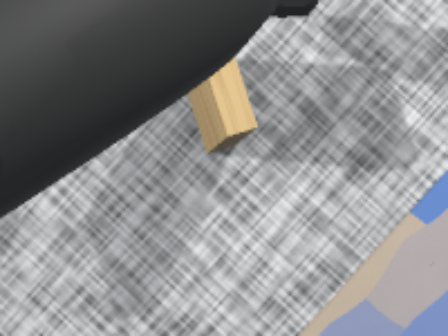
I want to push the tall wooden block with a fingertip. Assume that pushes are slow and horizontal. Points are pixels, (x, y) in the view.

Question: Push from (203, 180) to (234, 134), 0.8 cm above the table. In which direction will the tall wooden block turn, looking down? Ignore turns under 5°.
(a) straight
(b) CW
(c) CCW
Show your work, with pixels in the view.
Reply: In the view, it goes mostly up.
The center of mass is at (216, 94). Projected to the push's height, it's at (208, 103).
The push's line passes right of the center of mass.
Pushing up, right of the center of mass, turns it counterclockwise.
Answer: c
